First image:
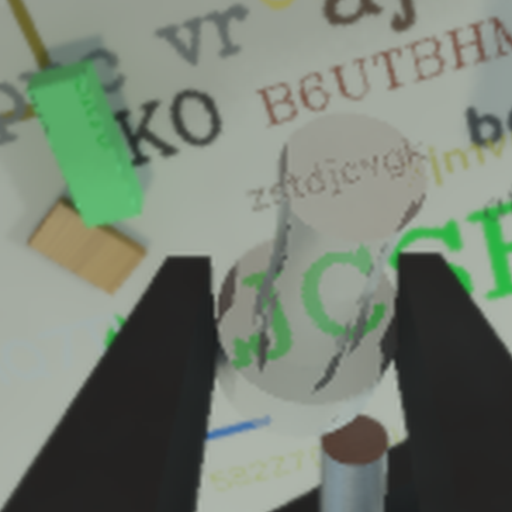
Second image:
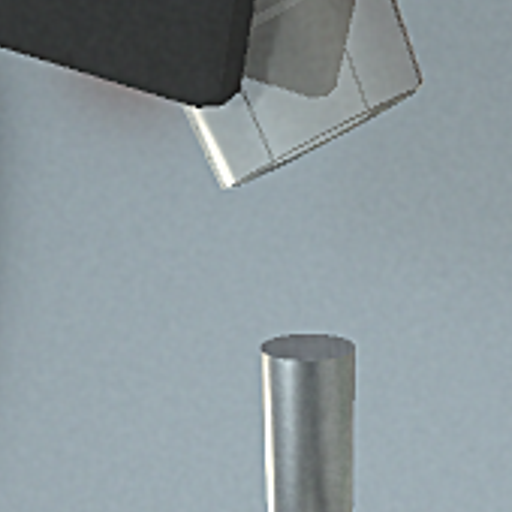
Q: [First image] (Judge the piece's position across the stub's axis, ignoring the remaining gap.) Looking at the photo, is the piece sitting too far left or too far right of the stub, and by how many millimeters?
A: Too far left, 6.2 mm
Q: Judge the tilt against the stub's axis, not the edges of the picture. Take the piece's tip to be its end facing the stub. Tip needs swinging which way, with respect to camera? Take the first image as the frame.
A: Toward the camera.
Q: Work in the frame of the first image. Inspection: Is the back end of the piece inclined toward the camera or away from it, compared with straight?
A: The back end is inclined 23° toward the camera.
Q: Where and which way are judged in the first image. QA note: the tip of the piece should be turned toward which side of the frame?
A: Right
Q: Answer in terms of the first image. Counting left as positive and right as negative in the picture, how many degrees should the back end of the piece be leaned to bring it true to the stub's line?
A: 8°
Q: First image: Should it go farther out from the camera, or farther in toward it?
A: Farther out from the camera, 1.1 mm.
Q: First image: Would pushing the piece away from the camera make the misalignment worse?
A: No
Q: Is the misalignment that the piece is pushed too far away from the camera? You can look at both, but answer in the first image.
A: No
